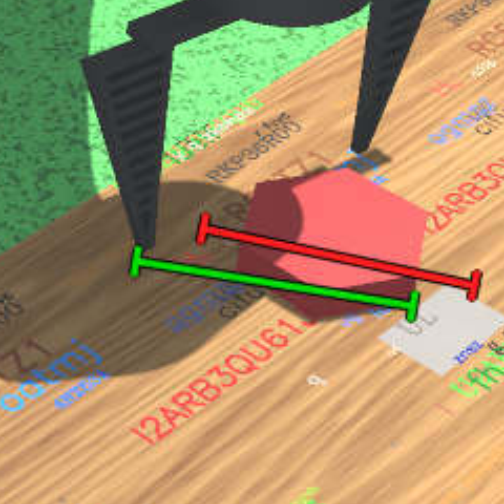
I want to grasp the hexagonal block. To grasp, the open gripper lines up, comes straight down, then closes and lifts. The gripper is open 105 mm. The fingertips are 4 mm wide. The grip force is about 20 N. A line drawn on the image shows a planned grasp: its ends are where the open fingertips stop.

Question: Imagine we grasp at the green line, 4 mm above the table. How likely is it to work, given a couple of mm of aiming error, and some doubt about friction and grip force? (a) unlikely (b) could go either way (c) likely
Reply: a
